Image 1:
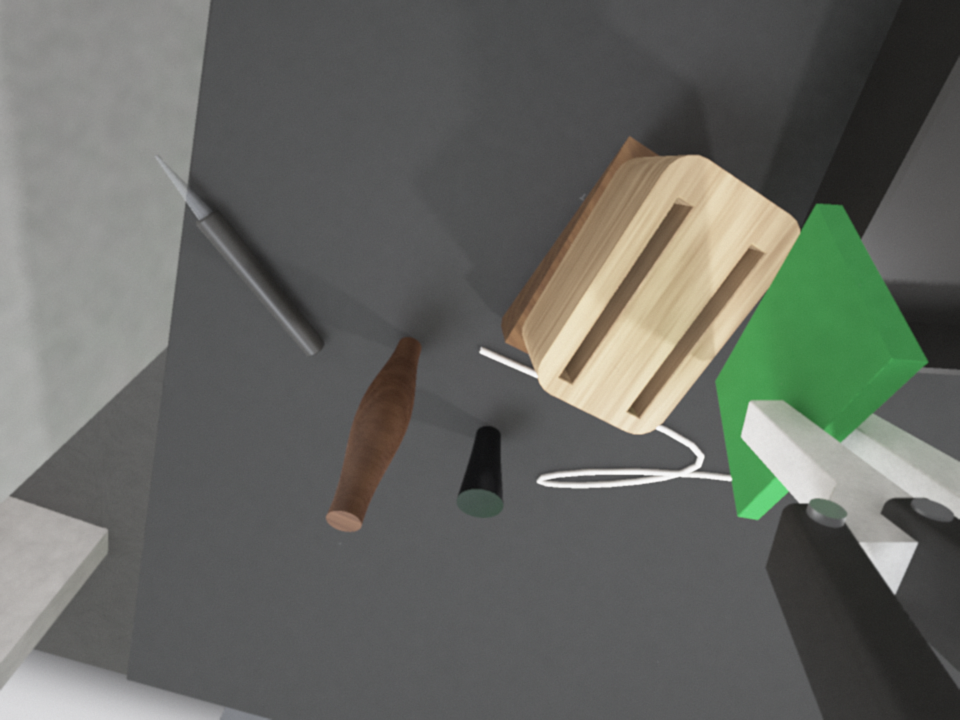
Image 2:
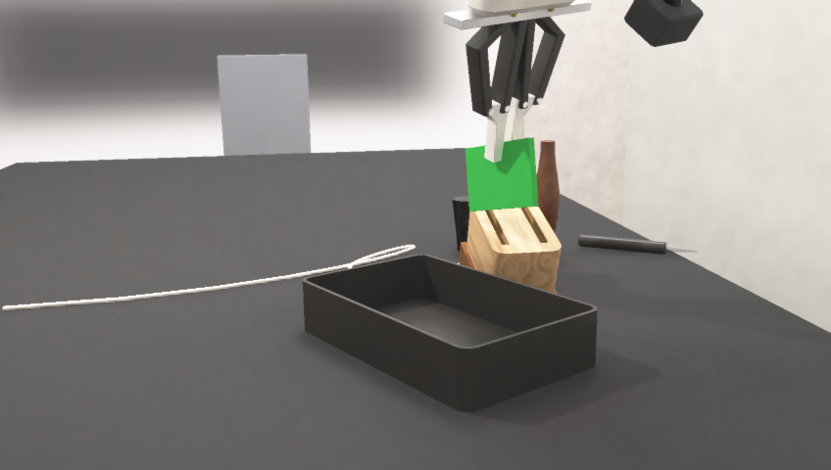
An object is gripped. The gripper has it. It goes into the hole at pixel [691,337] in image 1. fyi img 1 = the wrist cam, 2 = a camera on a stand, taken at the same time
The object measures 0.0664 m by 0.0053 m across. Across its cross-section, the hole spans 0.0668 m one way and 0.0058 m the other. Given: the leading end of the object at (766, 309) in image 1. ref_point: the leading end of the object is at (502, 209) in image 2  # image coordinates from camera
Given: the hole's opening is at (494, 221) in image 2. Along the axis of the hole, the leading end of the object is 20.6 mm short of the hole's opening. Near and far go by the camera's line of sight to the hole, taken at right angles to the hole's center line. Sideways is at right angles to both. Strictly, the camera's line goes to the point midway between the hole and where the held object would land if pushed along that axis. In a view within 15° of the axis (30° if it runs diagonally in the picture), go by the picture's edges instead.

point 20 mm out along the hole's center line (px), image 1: (722, 360)
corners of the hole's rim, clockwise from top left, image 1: (752, 244), (765, 253), (639, 418), (627, 411)
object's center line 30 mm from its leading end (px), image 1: (790, 394)
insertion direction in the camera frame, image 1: [-0.04, -0.39, 0.92]
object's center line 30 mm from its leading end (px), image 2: (499, 167)
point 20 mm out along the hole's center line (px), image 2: (496, 198)
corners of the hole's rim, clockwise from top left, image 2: (480, 200), (487, 200), (509, 244), (501, 244)
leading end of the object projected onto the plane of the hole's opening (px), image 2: (499, 233)
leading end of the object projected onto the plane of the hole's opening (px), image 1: (727, 291)
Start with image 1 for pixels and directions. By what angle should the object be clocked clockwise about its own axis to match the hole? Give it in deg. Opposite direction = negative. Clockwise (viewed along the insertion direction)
+29
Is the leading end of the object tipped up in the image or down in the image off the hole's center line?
up
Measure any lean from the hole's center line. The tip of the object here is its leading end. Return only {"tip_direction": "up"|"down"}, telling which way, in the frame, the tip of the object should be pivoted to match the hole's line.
{"tip_direction": "down"}
